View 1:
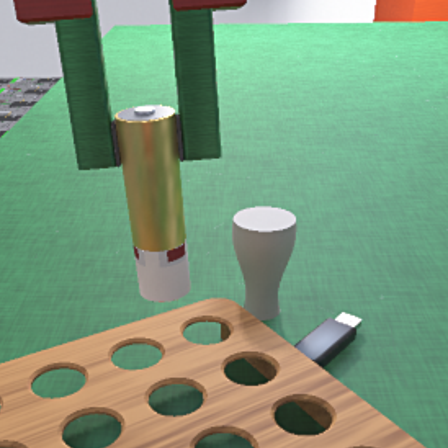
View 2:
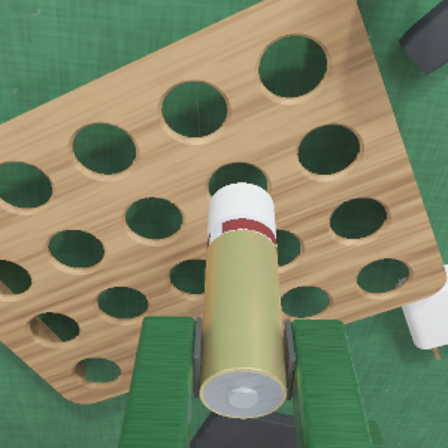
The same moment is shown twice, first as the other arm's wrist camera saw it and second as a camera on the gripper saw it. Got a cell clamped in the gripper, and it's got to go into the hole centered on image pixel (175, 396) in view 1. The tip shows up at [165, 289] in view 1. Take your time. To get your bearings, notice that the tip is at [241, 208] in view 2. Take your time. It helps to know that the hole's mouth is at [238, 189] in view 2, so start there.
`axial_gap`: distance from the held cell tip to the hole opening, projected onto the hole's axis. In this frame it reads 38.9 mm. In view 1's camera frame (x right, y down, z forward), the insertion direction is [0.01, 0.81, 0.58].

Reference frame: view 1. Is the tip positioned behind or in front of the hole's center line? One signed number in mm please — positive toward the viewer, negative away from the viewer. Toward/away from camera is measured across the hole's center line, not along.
-22

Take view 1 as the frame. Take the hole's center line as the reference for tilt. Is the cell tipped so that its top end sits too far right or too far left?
left

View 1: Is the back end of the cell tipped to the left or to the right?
left
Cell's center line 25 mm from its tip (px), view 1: [158, 233]
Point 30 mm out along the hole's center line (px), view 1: [172, 336]
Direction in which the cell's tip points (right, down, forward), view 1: [0.06, 0.80, 0.59]
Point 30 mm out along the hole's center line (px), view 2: [242, 240]
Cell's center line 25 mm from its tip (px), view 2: [241, 262]
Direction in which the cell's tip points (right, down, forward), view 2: [0.02, -0.65, 0.76]
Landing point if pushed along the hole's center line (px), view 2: [236, 142]
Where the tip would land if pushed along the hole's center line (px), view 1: [170, 366]

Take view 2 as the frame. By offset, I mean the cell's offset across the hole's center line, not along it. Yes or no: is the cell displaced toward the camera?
Yes

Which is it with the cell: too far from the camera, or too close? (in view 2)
Too close to the camera, 22 mm.
